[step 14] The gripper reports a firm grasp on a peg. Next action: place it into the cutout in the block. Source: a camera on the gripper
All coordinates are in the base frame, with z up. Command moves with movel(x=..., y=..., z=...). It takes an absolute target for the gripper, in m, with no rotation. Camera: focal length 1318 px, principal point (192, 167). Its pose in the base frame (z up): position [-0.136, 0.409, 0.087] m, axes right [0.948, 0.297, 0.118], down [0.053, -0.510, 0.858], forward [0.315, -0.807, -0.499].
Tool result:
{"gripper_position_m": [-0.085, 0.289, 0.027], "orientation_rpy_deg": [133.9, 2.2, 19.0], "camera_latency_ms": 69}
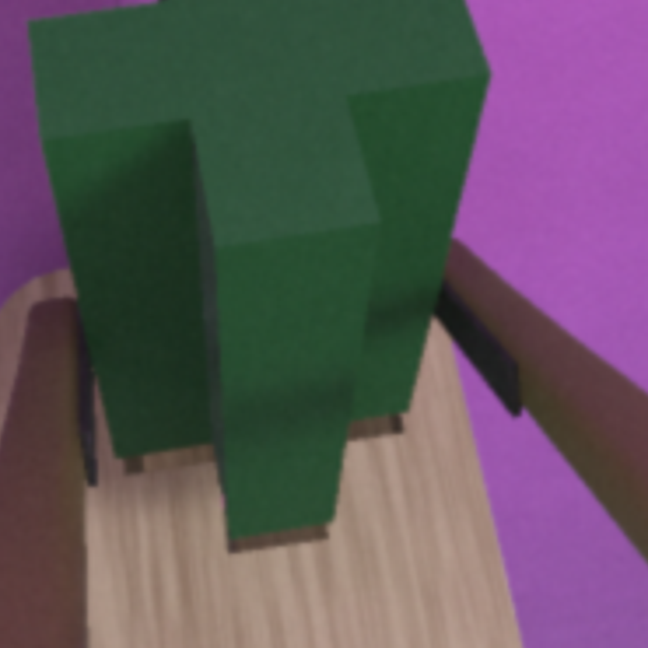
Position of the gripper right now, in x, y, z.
[-0.085, 0.289, 0.027]
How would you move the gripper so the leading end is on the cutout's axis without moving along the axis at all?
movel(x=-0.085, y=0.289, z=0.025)
